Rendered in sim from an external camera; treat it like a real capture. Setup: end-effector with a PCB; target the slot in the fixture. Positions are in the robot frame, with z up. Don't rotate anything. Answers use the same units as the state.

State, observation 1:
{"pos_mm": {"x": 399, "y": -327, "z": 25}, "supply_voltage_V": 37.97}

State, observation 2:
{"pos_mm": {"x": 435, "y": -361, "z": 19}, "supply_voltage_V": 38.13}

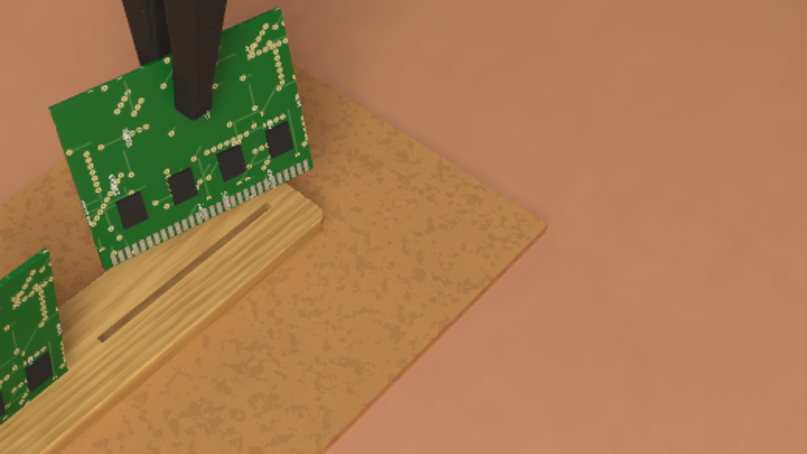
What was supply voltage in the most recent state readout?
38.13 V
